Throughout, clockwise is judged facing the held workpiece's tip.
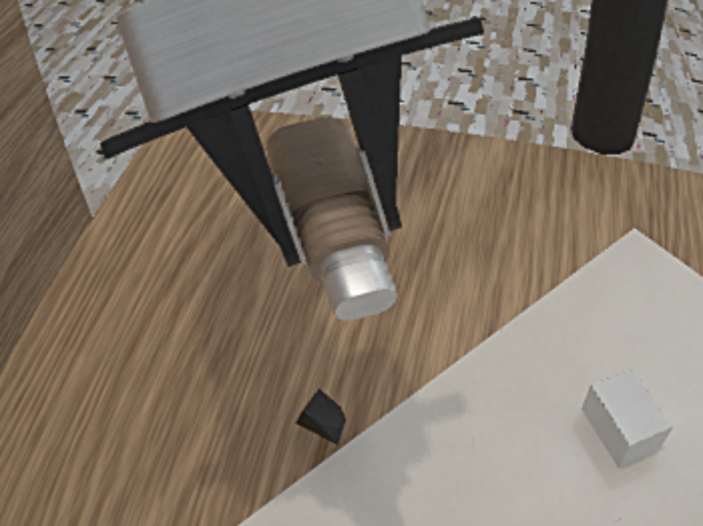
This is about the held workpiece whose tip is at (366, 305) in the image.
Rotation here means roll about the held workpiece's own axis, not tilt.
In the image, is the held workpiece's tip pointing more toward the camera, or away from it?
toward
